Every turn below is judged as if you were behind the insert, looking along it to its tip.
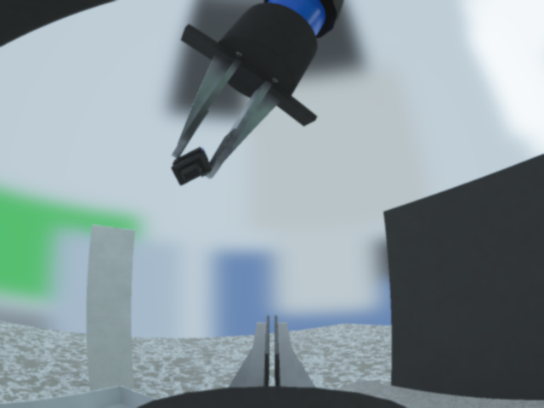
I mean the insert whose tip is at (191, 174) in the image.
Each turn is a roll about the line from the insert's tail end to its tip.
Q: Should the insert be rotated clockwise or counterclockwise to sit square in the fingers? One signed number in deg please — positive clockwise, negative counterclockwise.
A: 31.1

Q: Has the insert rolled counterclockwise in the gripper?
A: yes
